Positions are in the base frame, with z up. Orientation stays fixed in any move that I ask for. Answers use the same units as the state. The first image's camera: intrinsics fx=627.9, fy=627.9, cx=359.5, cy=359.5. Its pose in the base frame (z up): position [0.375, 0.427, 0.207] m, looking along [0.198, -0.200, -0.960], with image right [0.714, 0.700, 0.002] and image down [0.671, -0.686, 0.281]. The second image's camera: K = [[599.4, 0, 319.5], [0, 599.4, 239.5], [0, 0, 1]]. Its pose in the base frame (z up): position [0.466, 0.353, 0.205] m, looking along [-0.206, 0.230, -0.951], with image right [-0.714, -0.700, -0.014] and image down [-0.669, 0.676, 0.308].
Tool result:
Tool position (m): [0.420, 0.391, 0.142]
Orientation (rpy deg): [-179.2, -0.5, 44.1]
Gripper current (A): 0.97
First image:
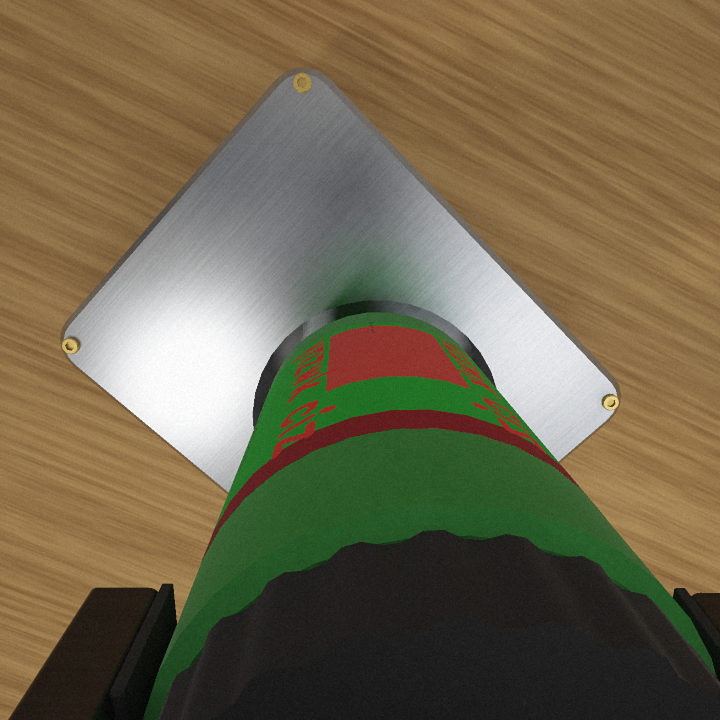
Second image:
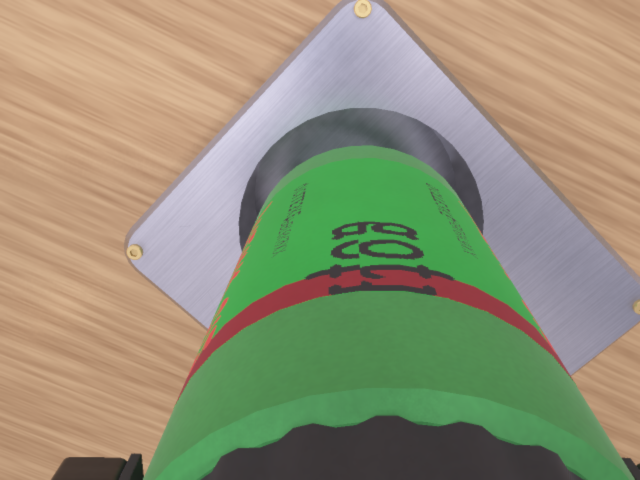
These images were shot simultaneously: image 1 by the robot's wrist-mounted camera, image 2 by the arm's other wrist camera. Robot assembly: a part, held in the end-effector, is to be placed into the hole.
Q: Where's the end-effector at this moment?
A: [0.420, 0.391, 0.142]
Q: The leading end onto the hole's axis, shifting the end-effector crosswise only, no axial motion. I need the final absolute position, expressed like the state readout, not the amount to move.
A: [0.422, 0.389, 0.142]
